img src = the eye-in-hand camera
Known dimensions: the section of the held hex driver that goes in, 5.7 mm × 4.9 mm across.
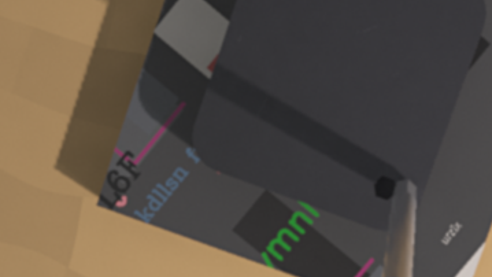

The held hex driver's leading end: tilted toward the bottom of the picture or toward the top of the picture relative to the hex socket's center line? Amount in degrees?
18 degrees up
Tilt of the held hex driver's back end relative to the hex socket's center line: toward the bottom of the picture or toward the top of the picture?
down
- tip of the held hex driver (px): (405, 189)
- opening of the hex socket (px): (385, 188)
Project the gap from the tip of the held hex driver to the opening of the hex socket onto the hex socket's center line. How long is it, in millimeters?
Hard to tell when looking along the axis: about 0 to 23 mm. A side view would settle it.
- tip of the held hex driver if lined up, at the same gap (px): (384, 188)
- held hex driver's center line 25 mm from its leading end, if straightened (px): (401, 190)
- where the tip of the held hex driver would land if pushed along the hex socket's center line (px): (405, 189)
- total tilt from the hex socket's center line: 18 degrees
